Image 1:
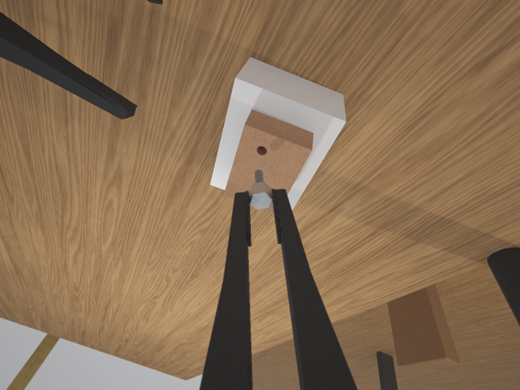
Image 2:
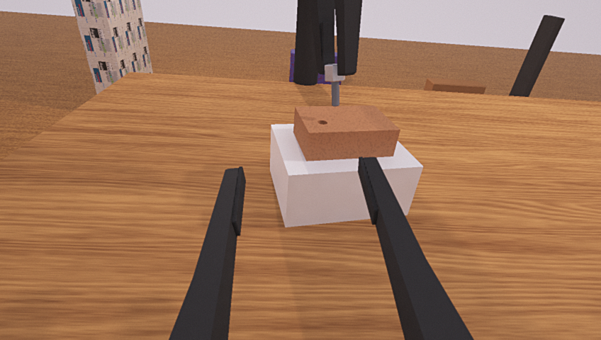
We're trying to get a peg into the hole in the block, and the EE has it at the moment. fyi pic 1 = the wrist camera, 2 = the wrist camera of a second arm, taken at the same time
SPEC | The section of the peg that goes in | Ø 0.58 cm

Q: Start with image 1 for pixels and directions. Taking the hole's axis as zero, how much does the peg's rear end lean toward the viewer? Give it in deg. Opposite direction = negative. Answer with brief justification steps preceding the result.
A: Tip at (258, 172)
20 mm back along its center line: (260, 191)
If it were straight, that would be at (252, 191)
The difference has a component of 1.7 px toward the viewer
At about 1.15 px/mm, that's 1.7 / 1.15 = 1.5 mm
Its rear end leans asin(1.5 / 20) = 4° that way, so its tip points away from the viewer
Answer: +4
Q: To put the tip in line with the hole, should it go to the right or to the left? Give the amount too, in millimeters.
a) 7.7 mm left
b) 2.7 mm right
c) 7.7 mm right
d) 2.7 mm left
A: d
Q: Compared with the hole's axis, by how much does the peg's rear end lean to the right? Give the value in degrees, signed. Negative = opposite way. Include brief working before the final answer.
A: Tip at (258, 172)
20 mm back along its center line: (260, 191)
If it were straight, that would be at (252, 191)
The difference has a component of 7.1 px to the right
At about 1.58 px/mm, that's 7.1 / 1.58 = 4.5 mm
Its rear end leans asin(4.5 / 20) = 13° that way, so its tip points to the left
Answer: +13
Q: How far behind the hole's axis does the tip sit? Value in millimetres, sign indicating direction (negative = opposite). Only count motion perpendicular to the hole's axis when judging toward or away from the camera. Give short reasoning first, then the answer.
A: Image 1: tip at (258, 172), hole at (261, 150)
Image 2: tip at (335, 105), hole at (322, 122)
Let g be the gap along the axis, d the offset away from image 1's camera, and s the offset to the right in image 1
s ≈ 2.7 mm
In image 1 it looks 14.7 mm out along the axis: 0.57 g + 0.82 d - 0.01 s = 14.7
In image 2 it looks 13.0 mm out along the axis: 0.91 g + 0.15 d + 0.38 s = 13.0
Solving: g = 11.5 mm, d = 10.0 mm
Answer: +10.0
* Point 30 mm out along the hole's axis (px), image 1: (252, 177)
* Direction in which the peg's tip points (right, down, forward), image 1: [-0.05, -0.67, 0.74]
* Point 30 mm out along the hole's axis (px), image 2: (327, 82)
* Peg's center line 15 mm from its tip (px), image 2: (335, 85)
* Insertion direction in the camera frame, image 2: [-0.07, 0.84, 0.54]
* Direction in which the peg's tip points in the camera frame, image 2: [0.06, 0.93, 0.36]
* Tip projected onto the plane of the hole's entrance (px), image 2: (333, 120)
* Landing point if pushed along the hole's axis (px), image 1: (261, 162)
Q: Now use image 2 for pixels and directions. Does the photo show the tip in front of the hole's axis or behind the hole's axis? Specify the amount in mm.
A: Behind, 6.3 mm
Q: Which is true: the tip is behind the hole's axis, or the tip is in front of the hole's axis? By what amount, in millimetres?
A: Behind, 6.3 mm
